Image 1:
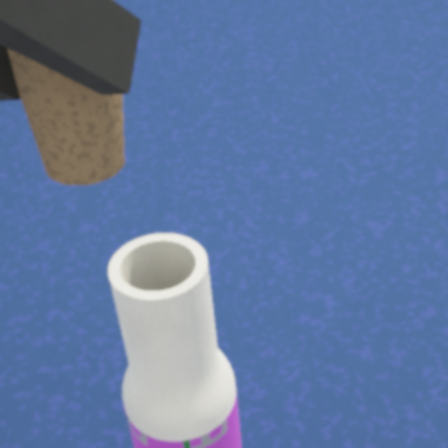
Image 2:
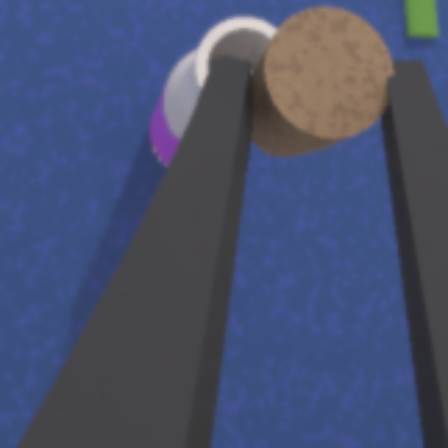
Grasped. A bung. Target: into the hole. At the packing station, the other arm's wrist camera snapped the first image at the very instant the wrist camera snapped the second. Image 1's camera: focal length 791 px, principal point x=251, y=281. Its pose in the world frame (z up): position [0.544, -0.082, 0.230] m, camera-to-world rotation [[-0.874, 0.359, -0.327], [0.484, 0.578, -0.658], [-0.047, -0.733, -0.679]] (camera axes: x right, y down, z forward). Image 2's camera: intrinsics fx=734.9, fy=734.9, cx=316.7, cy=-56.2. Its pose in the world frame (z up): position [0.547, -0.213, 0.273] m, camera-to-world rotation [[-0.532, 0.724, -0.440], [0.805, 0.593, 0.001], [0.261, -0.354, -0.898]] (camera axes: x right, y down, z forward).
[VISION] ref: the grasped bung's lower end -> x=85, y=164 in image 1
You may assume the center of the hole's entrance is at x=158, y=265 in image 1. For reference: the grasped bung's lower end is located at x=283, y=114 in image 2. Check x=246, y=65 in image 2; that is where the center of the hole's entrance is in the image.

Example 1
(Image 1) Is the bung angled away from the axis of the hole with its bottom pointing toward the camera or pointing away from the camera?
Toward

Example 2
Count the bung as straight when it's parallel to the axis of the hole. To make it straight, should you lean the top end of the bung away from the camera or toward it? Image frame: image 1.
toward

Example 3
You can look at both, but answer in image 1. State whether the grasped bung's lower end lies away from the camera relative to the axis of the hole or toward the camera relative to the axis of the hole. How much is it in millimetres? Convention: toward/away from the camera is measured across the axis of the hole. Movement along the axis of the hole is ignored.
Toward, 12.2 mm

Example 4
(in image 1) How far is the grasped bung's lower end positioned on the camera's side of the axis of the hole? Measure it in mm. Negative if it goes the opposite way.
12.2

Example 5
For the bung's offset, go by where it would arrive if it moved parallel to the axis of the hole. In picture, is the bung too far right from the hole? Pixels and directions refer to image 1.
No

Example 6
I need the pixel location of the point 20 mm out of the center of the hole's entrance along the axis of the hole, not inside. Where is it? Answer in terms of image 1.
x=145, y=192

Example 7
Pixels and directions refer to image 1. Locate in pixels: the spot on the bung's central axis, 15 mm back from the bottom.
x=71, y=86

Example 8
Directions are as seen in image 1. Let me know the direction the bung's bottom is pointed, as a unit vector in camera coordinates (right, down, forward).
[0.03, 0.77, 0.64]

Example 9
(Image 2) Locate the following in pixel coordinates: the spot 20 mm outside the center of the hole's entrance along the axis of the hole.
x=263, y=44

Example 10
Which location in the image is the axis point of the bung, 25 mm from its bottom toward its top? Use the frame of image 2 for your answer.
x=322, y=77

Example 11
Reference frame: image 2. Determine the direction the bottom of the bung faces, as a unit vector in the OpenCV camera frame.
[-0.26, 0.41, 0.88]

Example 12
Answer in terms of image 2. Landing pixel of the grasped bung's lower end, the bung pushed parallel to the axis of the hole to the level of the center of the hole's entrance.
x=245, y=139

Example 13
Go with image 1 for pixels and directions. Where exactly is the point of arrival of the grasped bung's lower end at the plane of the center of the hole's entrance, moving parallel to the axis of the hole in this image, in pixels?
x=118, y=311

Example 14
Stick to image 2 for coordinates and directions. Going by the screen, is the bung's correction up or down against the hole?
The correction is up on the screen.

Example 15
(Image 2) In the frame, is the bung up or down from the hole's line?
It's down from the line in the frame.
